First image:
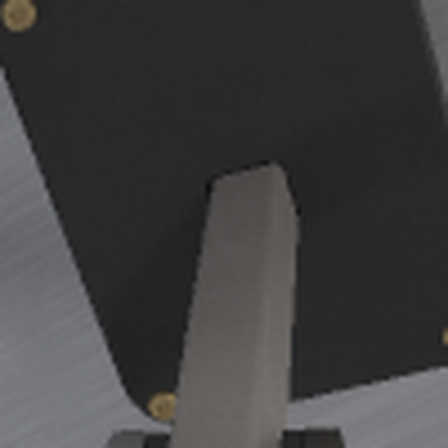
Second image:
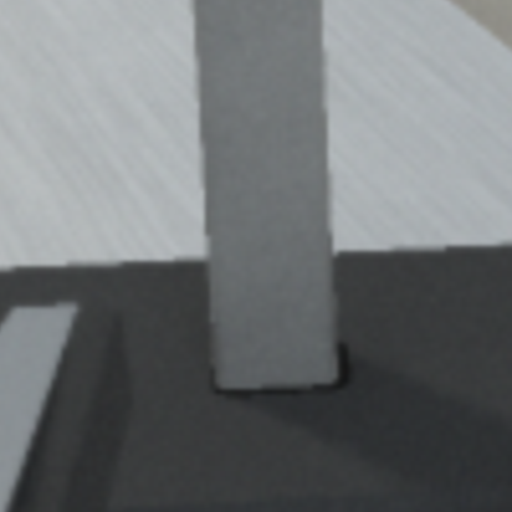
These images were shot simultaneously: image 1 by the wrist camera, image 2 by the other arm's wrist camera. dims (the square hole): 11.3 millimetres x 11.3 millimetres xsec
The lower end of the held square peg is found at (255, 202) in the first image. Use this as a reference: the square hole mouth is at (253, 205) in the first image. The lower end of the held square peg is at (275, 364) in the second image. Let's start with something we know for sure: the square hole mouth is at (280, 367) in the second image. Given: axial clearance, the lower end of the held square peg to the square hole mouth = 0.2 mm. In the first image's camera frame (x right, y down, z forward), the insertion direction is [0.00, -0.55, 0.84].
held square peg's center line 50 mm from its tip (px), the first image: (235, 385)
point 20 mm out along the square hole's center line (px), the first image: (246, 269)
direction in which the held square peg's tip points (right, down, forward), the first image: [0.00, -0.55, 0.83]
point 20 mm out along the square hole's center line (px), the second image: (268, 136)
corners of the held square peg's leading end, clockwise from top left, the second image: (214, 344), (333, 339), (338, 383), (214, 390)
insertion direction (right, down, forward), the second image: [0.00, 0.92, 0.39]
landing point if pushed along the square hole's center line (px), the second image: (275, 365)
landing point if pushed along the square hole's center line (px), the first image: (255, 202)
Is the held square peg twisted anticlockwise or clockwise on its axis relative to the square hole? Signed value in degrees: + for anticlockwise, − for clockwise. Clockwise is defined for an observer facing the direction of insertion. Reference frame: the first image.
0
